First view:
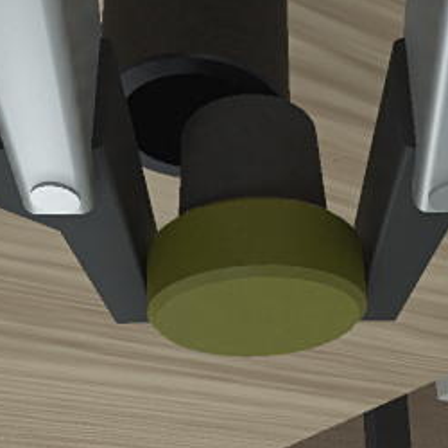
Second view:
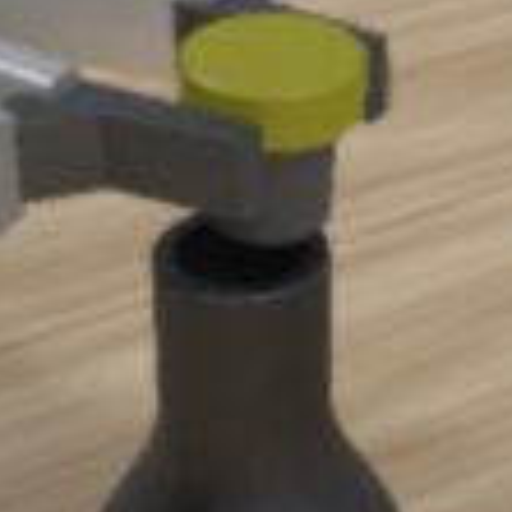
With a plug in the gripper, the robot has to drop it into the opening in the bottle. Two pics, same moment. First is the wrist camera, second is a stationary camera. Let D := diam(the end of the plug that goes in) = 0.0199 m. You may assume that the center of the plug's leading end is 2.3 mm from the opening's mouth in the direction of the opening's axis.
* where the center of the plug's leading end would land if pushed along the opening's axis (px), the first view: (249, 125)
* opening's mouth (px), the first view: (194, 125)
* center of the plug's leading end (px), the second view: (270, 212)
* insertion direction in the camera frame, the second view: [-0.02, 0.93, 0.37]
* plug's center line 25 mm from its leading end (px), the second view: (272, 63)

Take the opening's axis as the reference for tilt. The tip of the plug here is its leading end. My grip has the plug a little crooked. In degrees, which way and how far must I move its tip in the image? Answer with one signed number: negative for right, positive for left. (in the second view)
-2°

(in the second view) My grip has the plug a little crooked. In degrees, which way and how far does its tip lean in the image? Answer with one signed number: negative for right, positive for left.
2°
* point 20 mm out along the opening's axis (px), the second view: (238, 130)
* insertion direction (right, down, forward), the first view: [-0.02, -0.95, 0.32]
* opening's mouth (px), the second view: (241, 248)

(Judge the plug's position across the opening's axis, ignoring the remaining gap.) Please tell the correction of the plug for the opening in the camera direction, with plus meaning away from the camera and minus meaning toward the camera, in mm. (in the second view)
-6.2 mm
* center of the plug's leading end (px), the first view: (249, 139)

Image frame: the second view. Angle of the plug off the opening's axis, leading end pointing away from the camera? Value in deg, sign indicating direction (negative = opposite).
-1
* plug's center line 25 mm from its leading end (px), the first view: (257, 306)
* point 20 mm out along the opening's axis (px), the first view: (192, 254)
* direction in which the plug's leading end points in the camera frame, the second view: [-0.05, 0.94, 0.34]
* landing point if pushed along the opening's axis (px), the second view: (270, 225)

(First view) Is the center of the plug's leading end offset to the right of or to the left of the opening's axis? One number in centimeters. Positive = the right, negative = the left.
0.76
